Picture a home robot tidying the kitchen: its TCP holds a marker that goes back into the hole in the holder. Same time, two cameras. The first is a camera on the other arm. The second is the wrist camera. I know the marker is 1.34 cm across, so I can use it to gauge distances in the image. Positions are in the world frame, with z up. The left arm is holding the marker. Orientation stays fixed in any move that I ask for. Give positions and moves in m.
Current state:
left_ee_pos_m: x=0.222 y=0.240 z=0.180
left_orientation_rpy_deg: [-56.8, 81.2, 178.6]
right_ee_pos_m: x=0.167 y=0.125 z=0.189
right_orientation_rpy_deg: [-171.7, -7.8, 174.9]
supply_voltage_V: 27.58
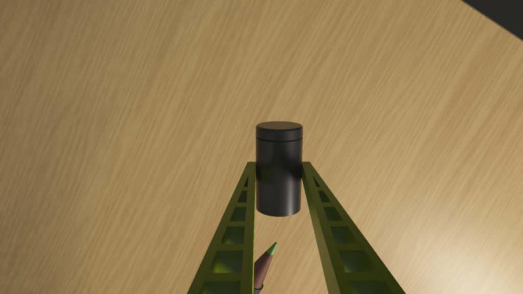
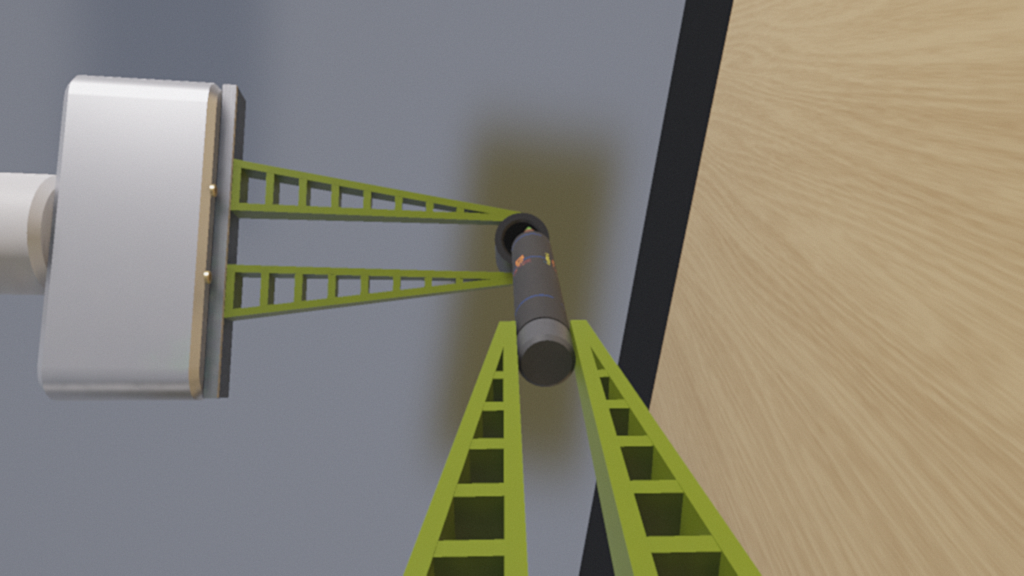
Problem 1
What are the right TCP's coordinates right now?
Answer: x=0.167 y=0.125 z=0.189
